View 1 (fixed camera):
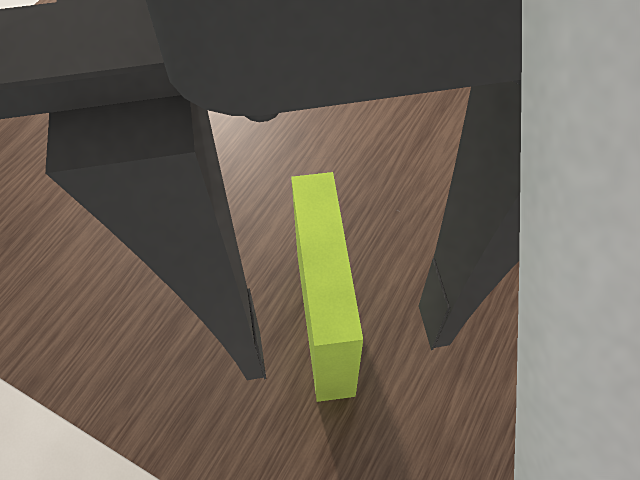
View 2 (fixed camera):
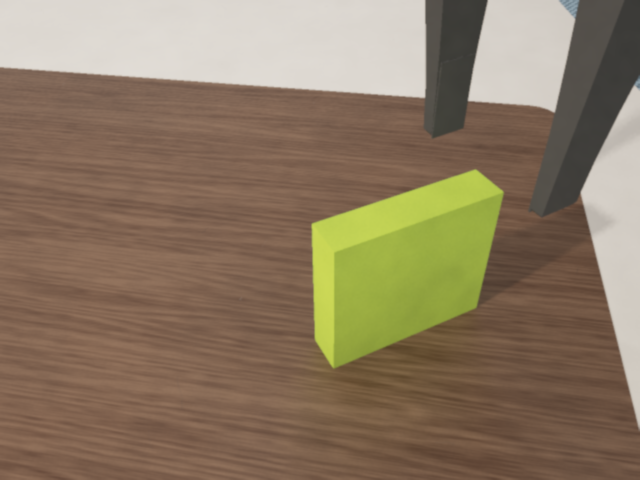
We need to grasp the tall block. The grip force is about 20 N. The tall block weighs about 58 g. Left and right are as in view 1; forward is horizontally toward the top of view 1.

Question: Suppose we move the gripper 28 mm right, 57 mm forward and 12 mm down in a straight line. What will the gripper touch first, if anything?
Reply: The tall block
